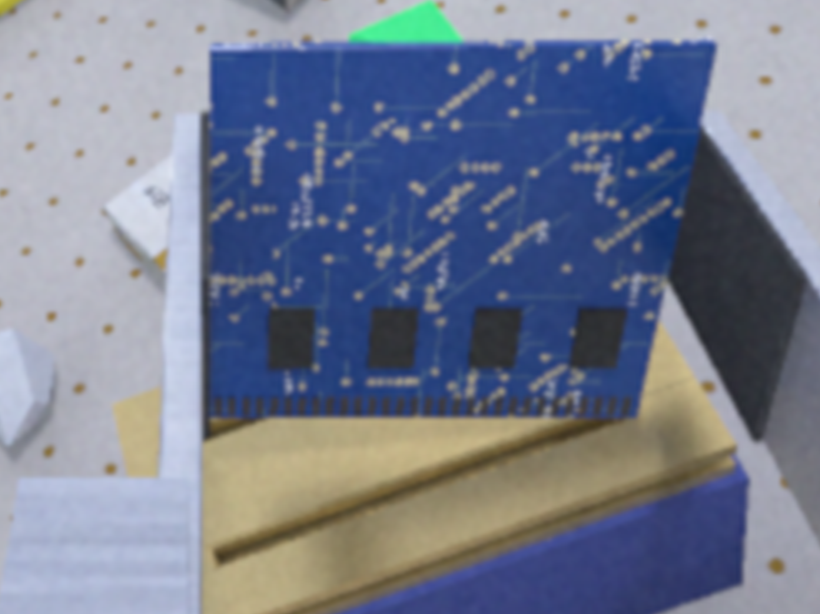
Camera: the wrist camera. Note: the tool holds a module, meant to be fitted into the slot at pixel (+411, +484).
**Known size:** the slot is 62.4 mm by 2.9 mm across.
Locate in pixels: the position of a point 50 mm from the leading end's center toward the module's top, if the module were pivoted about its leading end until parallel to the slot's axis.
(356, 208)
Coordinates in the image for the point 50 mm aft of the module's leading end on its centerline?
(454, 110)
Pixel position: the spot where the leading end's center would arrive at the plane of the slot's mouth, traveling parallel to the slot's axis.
(431, 442)
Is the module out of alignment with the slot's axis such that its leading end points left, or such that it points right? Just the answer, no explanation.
Left
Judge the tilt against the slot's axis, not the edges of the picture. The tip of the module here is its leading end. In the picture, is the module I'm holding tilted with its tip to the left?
Yes
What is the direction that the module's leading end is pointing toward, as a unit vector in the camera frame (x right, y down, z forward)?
[0.02, 0.87, 0.49]
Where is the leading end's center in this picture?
(422, 414)
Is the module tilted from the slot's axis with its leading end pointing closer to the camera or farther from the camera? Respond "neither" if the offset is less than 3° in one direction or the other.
Closer
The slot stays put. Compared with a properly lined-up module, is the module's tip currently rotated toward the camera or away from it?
The tip is rotated 16° toward the camera.
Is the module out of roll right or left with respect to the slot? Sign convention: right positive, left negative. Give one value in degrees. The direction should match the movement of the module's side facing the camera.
-11
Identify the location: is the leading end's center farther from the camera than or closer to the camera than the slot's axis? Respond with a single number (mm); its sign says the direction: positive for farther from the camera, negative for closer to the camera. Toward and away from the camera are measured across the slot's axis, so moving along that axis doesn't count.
6
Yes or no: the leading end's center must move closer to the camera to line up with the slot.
Yes
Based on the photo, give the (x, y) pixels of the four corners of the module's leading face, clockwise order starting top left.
(217, 411), (627, 410), (630, 418), (217, 418)
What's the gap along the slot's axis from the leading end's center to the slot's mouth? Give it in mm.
9 mm
